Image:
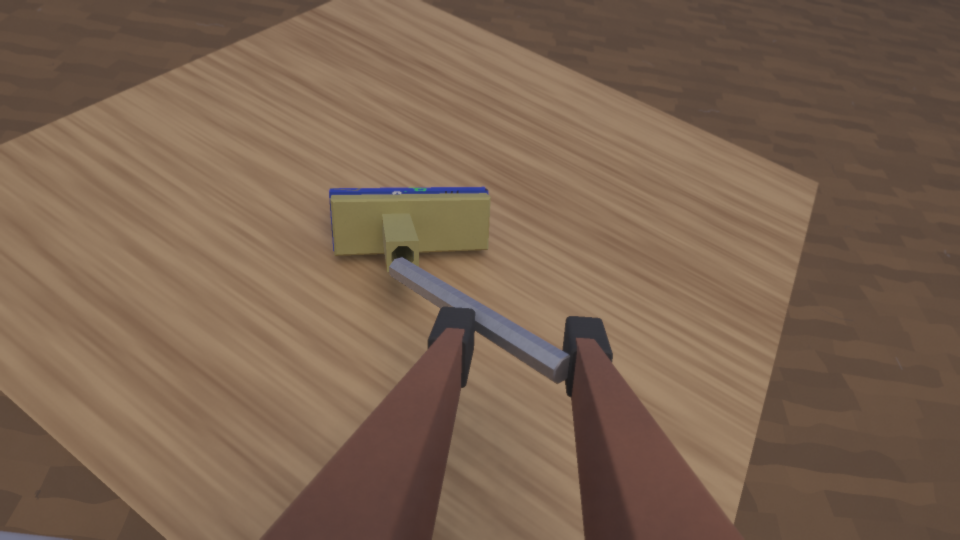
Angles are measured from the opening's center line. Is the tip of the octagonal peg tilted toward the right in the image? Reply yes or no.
no
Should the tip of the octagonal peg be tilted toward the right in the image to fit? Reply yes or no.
yes
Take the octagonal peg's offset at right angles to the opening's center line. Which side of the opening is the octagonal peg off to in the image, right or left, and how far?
Left, 2 mm
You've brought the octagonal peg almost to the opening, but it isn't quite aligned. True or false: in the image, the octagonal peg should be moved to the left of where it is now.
False
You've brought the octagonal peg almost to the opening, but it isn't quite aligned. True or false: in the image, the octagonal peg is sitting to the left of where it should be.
True
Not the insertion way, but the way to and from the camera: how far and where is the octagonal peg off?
3 mm too close to the camera
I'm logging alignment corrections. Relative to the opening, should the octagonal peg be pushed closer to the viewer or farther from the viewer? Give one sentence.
It should be pushed farther from the viewer.
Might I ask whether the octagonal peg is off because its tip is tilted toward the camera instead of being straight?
Yes
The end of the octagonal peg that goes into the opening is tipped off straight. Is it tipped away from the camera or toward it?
toward
